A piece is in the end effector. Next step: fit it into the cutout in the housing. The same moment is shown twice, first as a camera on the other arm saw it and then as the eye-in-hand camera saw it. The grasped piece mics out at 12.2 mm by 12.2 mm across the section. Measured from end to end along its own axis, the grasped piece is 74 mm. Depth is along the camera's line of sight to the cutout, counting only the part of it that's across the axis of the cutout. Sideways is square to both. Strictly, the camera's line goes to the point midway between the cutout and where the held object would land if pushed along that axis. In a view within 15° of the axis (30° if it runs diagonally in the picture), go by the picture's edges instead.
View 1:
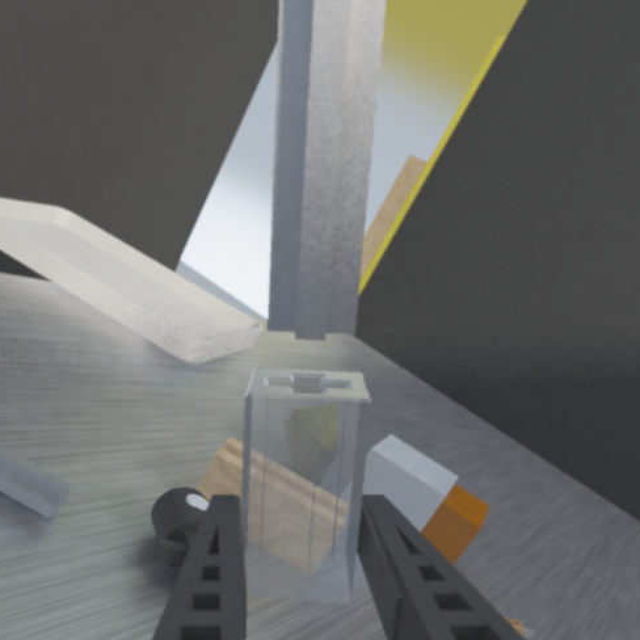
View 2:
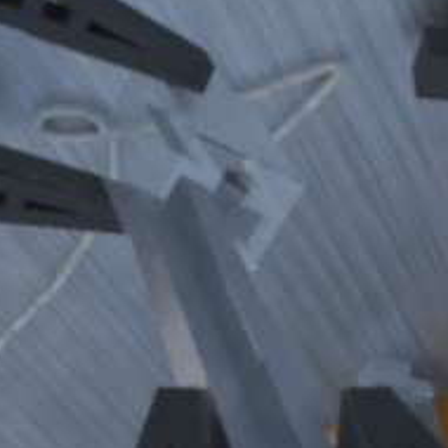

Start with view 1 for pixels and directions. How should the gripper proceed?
Tilt the piece's tail end 4° away from the viewer, pivoting on its tip. Shift the piece 1.1 cm away from the viewer. Then push it straight in.
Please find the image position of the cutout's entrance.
(307, 382)
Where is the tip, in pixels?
(310, 329)
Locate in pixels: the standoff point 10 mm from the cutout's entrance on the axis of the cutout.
(311, 320)
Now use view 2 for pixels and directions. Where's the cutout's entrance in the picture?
(220, 215)
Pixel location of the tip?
(170, 219)
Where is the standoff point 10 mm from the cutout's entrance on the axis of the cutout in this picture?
(239, 248)
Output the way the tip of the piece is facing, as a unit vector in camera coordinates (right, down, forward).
[-0.13, -0.50, 0.86]
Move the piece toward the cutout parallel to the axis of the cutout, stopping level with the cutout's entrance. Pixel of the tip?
(153, 185)
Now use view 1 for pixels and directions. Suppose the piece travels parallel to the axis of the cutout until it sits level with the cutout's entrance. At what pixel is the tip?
(305, 400)
